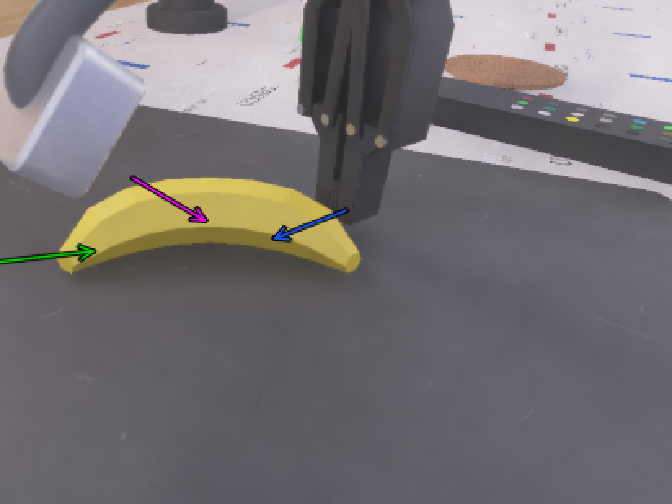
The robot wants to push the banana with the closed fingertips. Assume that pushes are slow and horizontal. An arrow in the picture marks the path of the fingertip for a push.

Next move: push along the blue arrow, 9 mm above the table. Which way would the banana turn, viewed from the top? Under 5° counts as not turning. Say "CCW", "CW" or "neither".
CW

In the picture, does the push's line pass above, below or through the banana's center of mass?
Below it

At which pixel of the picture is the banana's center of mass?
(210, 219)

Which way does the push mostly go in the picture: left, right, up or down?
left

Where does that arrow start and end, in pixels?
From (346, 210) to (274, 238)
